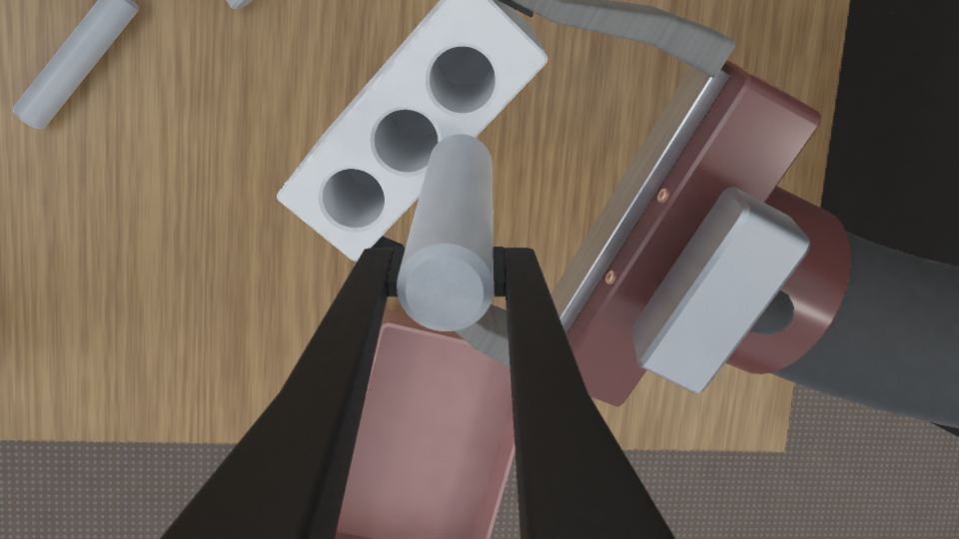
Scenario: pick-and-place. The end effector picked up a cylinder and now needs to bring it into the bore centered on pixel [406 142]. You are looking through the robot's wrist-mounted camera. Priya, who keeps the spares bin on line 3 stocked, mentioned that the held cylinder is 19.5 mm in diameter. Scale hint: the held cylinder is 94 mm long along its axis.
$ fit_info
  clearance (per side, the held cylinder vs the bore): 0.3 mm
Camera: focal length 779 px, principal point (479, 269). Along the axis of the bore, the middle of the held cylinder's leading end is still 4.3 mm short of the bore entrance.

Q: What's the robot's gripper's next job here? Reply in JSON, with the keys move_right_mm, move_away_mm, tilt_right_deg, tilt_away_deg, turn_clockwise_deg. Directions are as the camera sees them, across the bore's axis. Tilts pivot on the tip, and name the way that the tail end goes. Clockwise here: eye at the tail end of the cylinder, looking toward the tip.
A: {"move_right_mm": -18.0, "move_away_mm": -1.8, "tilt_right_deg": 1, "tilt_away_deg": 0, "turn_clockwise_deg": 0}
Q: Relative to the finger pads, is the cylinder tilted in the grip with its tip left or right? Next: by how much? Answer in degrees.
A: 1° right
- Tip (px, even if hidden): (460, 163)
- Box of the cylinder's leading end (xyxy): [435, 139, 485, 187]
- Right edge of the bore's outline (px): (437, 149)
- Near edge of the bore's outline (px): (411, 111)
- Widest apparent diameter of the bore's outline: 65 px
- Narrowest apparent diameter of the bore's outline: 62 px
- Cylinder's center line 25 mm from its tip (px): (457, 187)
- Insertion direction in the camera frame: [0.00, -0.40, 0.92]
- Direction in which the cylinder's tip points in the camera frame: [0.01, -0.40, 0.92]
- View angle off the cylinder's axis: 16°
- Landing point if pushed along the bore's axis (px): (461, 159)
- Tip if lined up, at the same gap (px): (404, 145)
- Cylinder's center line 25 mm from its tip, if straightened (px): (458, 187)
